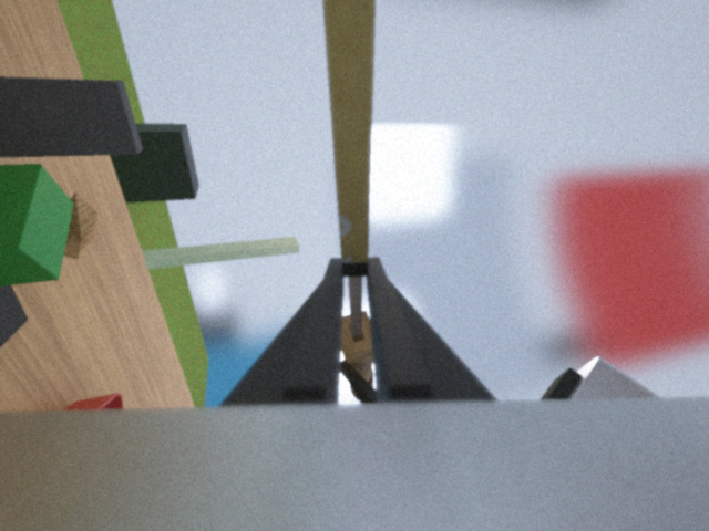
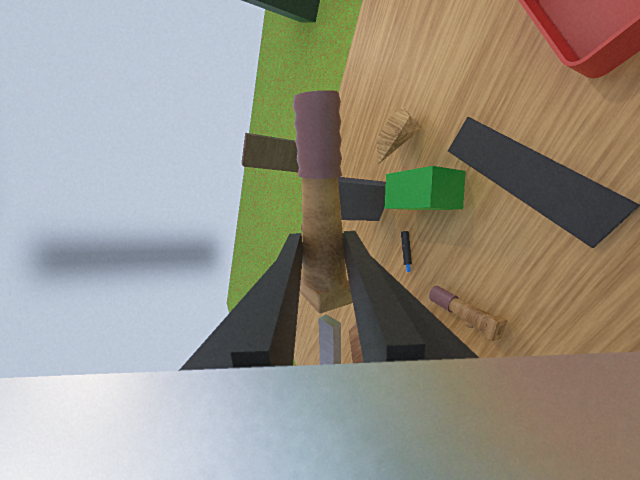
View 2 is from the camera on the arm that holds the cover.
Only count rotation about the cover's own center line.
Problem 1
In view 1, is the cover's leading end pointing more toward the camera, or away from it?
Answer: Toward
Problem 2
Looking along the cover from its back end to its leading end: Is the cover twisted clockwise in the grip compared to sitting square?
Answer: No
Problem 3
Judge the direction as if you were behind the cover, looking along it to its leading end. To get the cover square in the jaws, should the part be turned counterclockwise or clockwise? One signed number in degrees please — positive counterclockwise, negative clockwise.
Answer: -26
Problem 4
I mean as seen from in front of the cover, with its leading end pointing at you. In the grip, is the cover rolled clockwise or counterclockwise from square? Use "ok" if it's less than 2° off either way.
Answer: Clockwise
